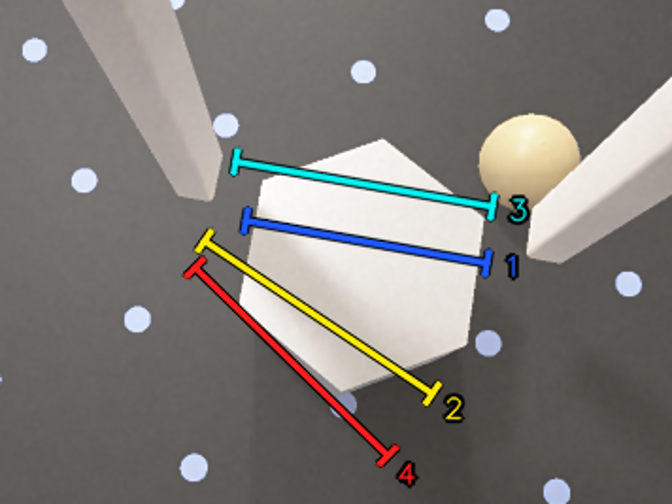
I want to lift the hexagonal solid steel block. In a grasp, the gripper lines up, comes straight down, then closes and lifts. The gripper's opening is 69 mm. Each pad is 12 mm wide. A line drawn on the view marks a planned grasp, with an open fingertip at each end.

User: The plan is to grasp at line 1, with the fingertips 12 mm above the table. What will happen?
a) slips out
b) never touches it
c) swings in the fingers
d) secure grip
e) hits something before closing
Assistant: d
